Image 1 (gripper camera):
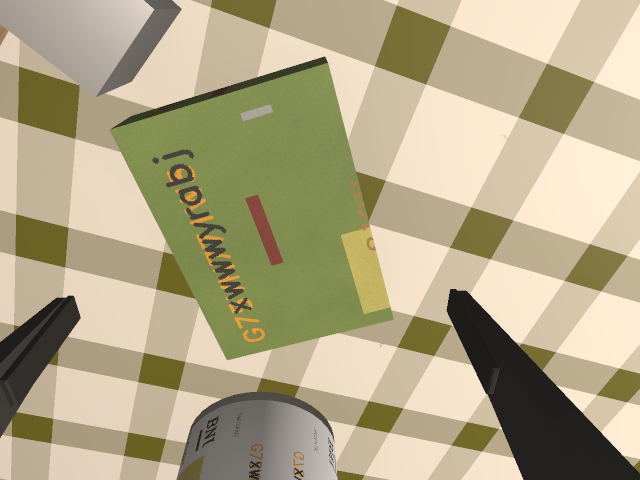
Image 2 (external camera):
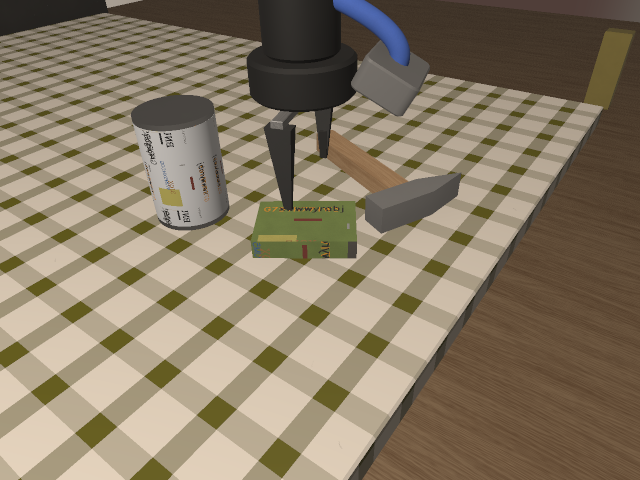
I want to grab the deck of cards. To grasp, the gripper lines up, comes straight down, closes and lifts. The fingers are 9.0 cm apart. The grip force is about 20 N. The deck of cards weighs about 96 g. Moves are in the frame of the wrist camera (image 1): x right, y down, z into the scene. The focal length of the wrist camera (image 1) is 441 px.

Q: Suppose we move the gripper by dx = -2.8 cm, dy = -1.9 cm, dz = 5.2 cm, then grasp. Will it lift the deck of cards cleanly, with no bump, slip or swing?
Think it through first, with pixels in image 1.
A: Open fingertips: (78, 231) and (329, 228)
Their height above the table: 0.7 cm
Way in: a finger hits the deck of cards at (335, 234).
Answer: No.

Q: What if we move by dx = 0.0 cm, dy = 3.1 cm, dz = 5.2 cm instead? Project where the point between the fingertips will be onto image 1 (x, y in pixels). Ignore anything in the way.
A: (283, 367)

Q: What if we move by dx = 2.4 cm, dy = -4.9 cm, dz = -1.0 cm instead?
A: (367, 89)
